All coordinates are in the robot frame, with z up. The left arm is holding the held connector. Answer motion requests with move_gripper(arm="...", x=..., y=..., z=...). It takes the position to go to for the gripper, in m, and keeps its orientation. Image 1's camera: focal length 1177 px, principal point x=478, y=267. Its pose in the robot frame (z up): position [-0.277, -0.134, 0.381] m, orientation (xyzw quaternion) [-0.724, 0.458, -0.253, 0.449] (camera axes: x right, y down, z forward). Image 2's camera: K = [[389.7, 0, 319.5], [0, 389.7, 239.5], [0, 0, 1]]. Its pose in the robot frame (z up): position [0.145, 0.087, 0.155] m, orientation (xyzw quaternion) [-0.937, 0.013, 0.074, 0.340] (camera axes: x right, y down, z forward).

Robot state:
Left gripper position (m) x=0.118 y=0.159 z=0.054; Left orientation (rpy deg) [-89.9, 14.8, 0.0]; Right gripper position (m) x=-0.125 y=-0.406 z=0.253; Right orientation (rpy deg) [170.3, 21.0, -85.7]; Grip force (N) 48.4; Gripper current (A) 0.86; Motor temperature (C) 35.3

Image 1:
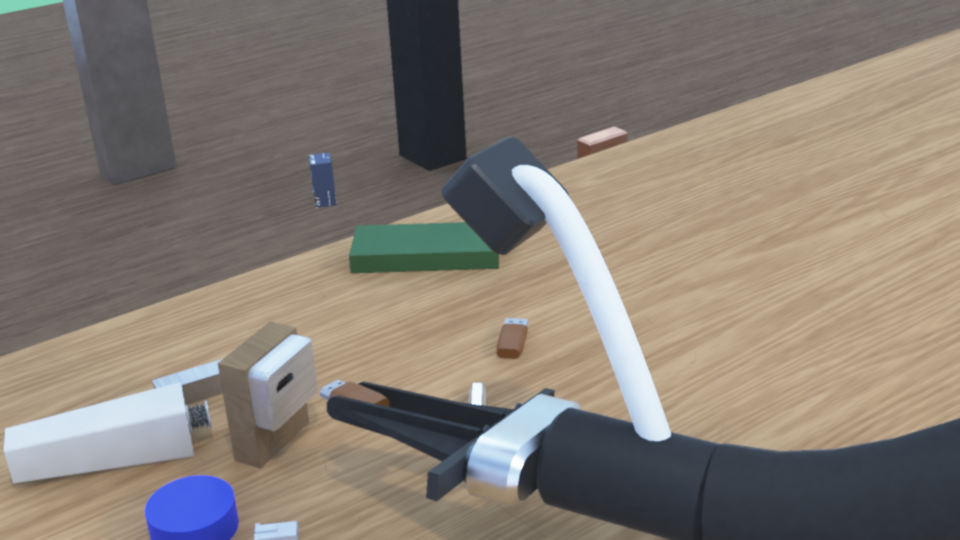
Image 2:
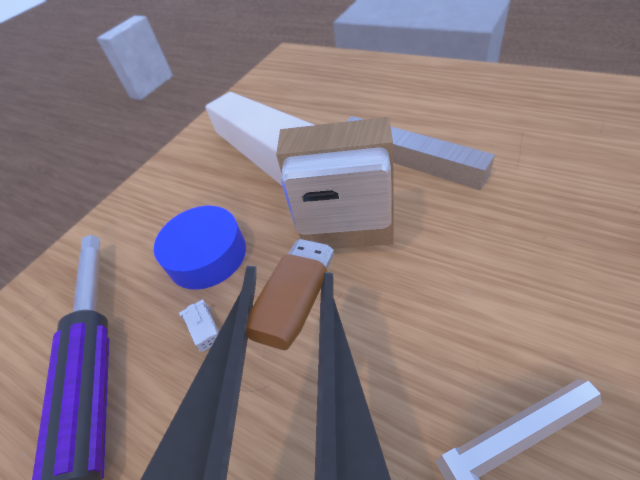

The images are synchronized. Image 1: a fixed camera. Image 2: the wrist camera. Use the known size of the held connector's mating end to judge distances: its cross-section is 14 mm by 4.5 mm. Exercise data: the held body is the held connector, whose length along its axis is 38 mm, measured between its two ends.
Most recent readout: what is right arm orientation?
[170.3, 21.0, -85.7]
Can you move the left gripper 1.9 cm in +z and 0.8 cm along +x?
move_gripper(arm="left", x=0.126, y=0.159, z=0.073)
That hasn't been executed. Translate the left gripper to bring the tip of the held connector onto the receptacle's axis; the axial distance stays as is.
move_gripper(arm="left", x=0.119, y=0.159, z=0.050)
